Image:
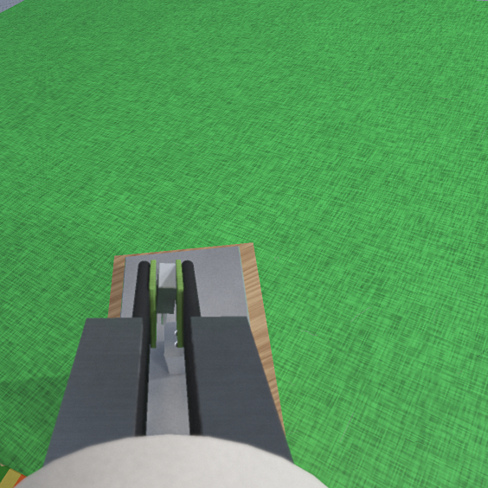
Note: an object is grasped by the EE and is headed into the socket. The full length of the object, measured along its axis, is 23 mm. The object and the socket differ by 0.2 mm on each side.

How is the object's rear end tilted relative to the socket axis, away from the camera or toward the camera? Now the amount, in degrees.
Toward, 2°

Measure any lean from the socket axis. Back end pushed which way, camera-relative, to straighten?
Away from the camera.

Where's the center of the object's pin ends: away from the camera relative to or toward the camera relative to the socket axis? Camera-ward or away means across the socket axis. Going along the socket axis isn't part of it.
Away

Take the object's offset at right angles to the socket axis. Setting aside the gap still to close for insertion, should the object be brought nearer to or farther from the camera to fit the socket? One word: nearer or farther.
nearer

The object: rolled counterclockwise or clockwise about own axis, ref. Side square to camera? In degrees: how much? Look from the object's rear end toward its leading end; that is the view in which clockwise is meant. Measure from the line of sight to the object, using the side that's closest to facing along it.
Counterclockwise, 5°

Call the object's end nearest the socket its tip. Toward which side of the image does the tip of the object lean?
Left
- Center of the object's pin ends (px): [163, 317]
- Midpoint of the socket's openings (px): [178, 338]
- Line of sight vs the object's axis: 37°
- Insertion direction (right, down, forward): [0.14, 0.70, 0.70]
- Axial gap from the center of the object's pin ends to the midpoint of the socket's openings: 11.2 mm
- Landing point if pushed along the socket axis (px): [167, 334]
